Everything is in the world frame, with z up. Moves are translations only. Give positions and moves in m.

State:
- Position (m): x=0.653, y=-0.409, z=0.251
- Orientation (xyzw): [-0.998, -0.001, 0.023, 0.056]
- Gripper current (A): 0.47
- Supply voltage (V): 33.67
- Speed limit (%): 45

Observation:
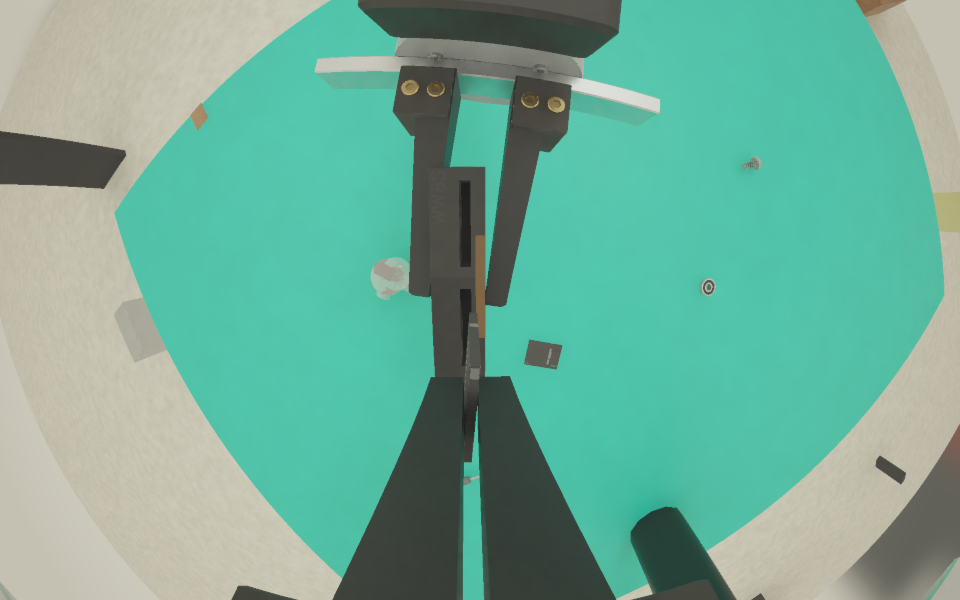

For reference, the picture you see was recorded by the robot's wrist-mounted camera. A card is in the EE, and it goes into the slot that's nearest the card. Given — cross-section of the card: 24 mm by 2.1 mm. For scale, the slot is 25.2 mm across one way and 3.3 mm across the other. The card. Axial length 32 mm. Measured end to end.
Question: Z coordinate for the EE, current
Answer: 0.251
